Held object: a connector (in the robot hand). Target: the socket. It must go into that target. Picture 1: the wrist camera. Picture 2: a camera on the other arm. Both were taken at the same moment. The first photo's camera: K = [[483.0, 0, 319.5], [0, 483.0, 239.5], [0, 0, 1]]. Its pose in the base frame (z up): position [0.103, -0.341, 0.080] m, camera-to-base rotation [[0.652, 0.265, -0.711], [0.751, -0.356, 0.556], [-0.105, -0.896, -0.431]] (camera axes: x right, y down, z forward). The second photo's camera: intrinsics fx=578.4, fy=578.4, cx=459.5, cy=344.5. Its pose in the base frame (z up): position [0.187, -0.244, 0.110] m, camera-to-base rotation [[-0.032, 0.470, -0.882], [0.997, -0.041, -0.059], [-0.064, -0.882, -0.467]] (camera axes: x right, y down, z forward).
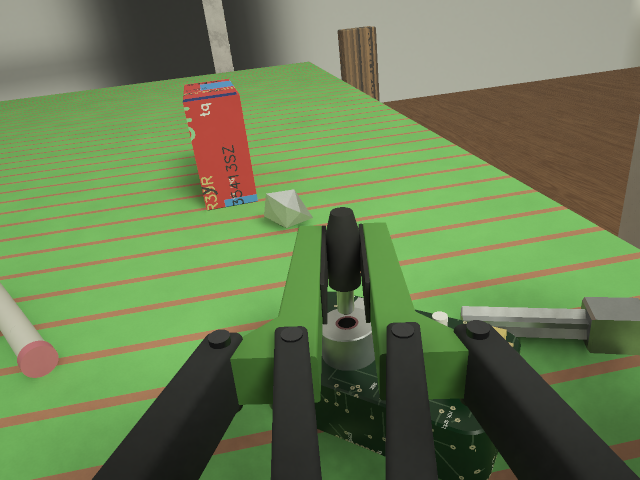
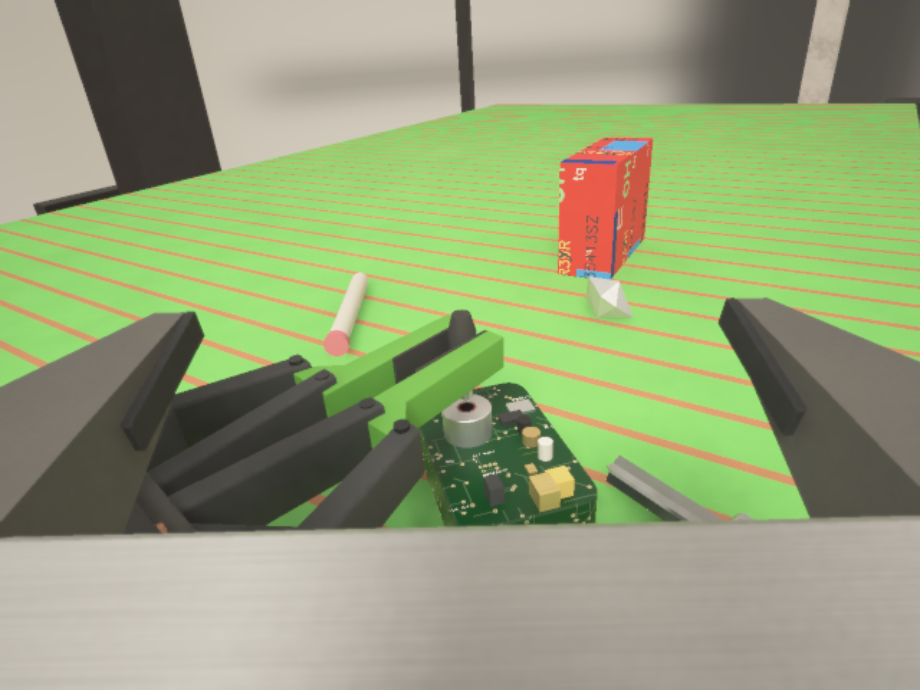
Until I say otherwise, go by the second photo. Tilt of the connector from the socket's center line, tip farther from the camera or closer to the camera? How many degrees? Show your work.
If it were straight, the connector would be seen about 57° from end-on
It's seen about 54° from end-on
Its top leans 57 - 54 = 3° closer to the camera, so its tip points farther from the camera
Answer: Farther, 3°
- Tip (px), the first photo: (346,311)
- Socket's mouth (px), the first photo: (346,322)
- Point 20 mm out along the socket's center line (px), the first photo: (341,270)
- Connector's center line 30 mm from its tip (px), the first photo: (342,229)
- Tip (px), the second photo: (465,397)
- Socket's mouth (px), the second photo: (466,407)
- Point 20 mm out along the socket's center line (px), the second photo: (463,361)
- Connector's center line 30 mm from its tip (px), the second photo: (461,328)
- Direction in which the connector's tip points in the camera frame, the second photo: [0.05, 0.86, 0.51]
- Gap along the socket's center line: 4.5 mm
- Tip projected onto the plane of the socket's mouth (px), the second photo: (466,407)
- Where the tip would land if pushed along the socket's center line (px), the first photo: (347,322)

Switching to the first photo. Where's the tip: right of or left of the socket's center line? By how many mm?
Right, 0.1 mm

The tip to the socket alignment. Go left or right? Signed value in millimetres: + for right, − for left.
-0.1

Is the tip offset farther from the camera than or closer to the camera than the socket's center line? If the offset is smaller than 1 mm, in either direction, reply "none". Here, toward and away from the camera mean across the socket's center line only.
none
